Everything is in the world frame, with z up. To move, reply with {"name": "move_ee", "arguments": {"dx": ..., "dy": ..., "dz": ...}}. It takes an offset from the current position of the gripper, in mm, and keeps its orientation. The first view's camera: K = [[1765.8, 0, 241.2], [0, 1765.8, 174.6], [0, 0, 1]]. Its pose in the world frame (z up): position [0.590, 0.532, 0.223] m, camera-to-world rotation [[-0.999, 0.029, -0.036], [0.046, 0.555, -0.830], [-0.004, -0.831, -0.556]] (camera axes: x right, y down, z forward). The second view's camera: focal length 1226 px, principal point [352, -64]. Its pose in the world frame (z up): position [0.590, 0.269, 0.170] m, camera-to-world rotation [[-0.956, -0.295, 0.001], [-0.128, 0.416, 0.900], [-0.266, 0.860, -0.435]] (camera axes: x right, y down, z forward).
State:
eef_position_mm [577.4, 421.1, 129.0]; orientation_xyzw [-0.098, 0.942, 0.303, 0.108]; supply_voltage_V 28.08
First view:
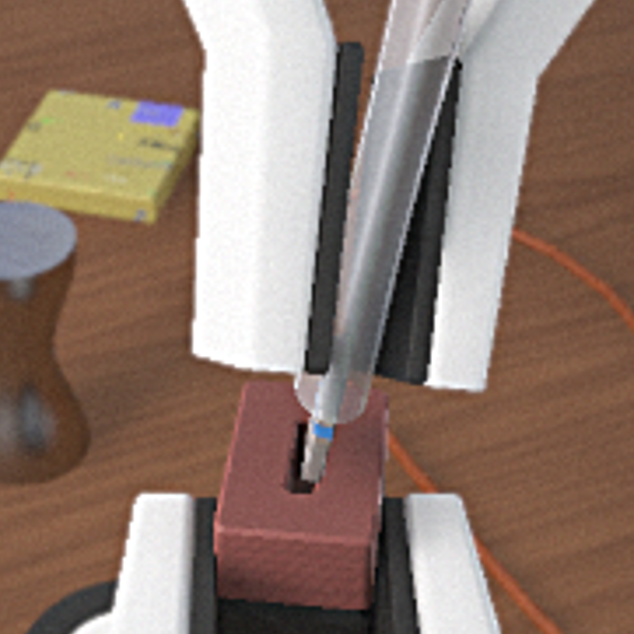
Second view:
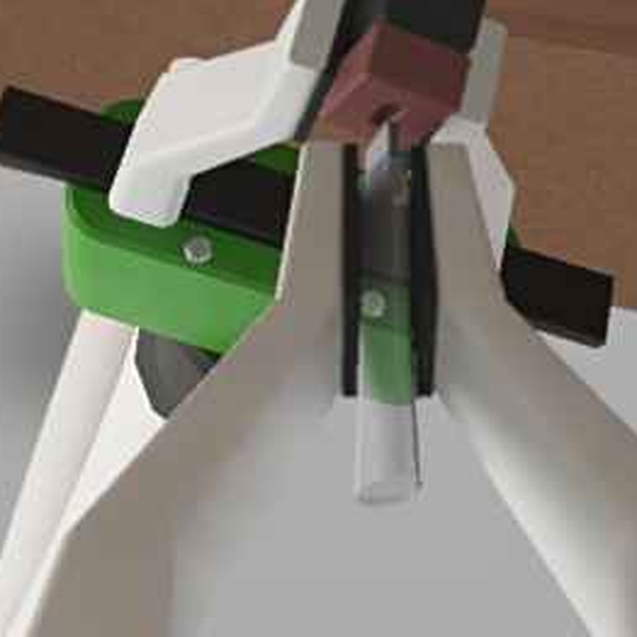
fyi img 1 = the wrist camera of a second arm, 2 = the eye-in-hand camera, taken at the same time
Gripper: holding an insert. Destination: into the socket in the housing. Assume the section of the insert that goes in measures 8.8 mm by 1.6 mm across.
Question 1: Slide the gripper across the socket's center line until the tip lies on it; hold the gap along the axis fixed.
{"name": "move_ee", "arguments": {"dx": 0.4, "dy": -2.8, "dz": -0.1}}
